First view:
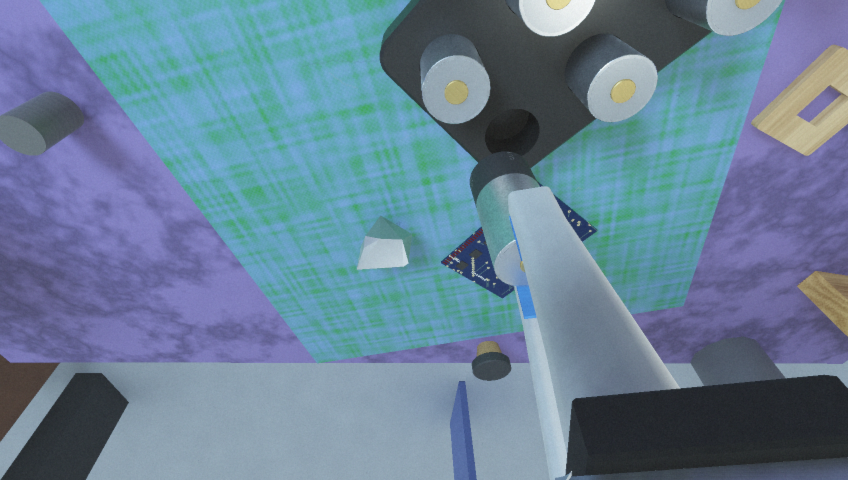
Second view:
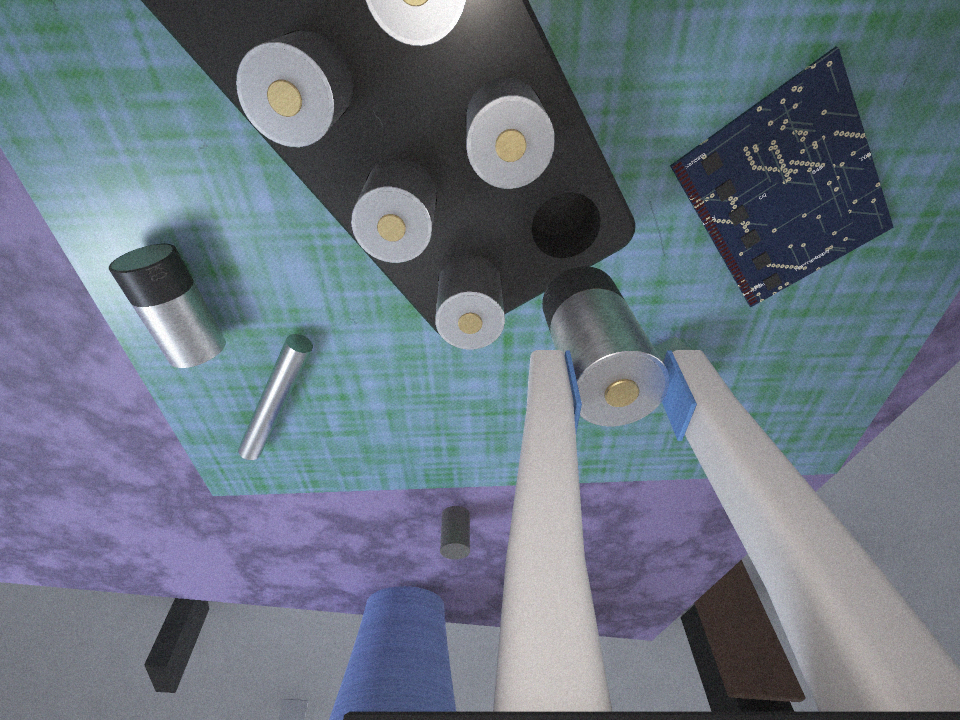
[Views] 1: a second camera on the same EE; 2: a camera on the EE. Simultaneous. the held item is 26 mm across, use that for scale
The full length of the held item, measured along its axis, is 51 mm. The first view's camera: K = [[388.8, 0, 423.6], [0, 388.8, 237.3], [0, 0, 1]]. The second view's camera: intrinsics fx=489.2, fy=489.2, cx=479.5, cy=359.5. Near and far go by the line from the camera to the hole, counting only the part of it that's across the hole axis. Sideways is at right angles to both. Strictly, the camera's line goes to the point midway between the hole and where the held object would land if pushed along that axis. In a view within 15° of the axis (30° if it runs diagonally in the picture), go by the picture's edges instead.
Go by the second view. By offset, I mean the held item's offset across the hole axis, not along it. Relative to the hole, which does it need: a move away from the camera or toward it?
toward
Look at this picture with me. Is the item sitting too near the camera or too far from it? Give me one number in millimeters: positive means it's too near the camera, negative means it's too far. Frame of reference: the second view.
-11 mm
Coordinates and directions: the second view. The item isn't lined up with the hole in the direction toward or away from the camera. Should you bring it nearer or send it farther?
Nearer
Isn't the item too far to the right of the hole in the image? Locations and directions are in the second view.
No
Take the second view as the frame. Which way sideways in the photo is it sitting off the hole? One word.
left
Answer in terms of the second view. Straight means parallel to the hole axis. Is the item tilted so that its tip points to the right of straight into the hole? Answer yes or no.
no
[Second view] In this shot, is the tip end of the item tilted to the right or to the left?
It's tilted to the left.
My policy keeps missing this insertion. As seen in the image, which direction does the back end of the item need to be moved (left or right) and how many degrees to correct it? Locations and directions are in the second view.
Left, 3 degrees
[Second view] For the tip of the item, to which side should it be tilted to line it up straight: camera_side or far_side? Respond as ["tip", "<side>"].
["tip", "camera_side"]
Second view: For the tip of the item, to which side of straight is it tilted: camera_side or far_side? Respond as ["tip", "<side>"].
["tip", "far_side"]
